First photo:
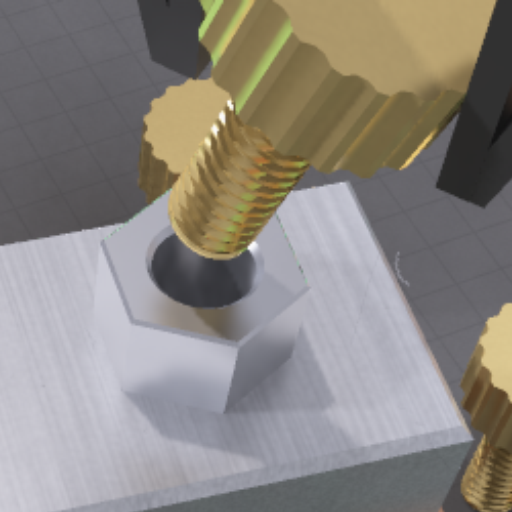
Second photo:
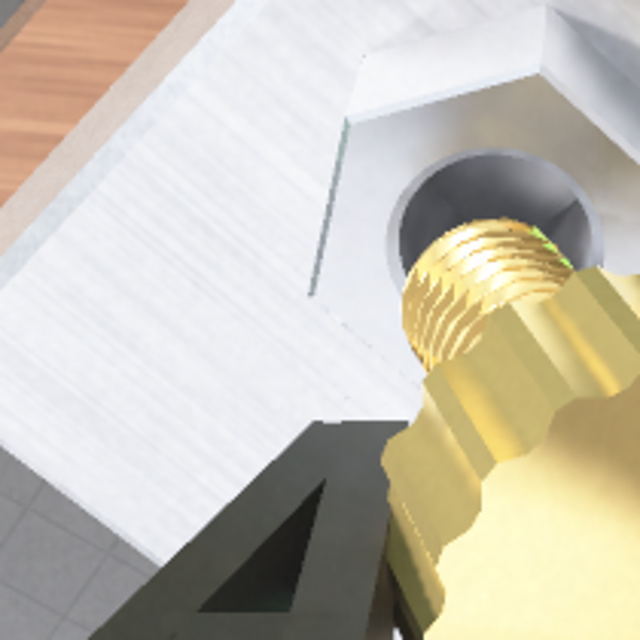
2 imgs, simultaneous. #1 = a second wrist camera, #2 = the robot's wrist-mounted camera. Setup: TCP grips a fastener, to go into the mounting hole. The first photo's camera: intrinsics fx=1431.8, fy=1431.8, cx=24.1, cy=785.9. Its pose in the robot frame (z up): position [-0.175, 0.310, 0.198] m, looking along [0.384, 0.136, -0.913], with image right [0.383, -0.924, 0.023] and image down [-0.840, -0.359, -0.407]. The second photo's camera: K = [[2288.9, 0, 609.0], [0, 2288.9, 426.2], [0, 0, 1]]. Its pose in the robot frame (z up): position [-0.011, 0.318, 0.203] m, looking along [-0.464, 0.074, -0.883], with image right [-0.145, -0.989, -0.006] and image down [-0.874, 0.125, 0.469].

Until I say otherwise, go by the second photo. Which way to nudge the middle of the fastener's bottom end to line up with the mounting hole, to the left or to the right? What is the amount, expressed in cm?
0.02 cm right
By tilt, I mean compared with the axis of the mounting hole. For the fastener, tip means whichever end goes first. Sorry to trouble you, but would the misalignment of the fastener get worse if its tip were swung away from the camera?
Yes
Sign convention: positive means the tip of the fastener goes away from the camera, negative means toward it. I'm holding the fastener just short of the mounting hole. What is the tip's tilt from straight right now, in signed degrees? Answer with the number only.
3.1
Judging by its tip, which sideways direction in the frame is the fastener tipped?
Left
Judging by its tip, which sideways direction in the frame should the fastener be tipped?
Right
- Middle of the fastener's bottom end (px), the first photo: x=209, y=218
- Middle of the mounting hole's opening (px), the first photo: x=205, y=262
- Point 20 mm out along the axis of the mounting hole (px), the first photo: x=234, y=103
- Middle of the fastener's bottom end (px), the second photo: x=484, y=299
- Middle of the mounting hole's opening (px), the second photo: x=495, y=250
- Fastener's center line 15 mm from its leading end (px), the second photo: x=566, y=417
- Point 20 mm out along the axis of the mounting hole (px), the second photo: x=474, y=411
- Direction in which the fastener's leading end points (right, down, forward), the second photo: [-0.32, -0.44, 0.84]
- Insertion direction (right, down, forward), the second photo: [0.01, -0.47, 0.88]
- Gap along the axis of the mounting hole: 0.61 cm
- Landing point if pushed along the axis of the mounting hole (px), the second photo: x=490, y=254
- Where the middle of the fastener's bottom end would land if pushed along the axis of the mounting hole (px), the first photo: x=201, y=263
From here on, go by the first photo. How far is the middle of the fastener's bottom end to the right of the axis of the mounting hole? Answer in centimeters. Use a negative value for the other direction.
-0.03
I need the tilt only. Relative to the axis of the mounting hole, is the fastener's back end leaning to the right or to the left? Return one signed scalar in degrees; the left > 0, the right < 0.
-17.8
